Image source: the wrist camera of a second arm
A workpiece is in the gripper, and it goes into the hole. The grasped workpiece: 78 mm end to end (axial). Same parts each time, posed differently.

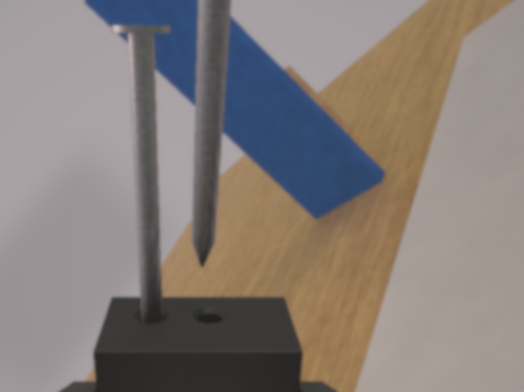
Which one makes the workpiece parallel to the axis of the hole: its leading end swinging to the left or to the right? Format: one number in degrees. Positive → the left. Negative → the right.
-2
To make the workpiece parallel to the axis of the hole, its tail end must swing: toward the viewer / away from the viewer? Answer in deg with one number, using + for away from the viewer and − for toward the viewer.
19
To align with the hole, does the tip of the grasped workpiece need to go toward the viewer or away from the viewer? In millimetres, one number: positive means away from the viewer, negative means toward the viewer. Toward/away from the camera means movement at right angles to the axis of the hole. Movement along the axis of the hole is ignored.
1.3
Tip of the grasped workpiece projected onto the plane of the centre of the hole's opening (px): [201, 318]

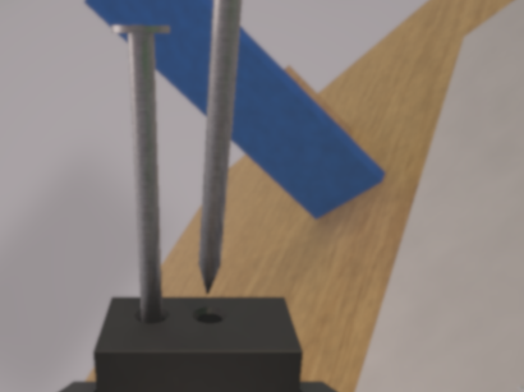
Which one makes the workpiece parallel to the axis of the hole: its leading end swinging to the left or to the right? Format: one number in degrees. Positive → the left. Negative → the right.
-3
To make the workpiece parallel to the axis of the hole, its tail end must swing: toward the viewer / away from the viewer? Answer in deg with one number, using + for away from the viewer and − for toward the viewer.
4
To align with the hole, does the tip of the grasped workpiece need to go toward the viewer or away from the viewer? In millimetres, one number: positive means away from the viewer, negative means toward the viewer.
1.1
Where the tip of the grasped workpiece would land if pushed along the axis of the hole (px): [207, 317]

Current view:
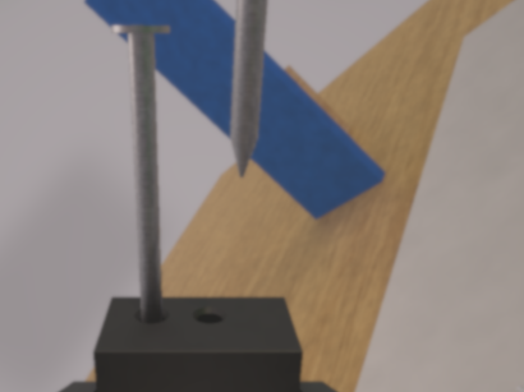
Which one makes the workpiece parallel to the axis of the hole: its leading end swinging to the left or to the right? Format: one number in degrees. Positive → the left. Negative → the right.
-1
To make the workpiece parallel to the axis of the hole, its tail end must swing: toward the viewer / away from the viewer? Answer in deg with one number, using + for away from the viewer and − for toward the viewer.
7
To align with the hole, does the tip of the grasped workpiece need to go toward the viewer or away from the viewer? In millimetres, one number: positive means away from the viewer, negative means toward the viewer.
8.5
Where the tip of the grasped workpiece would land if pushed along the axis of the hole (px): [236, 338]
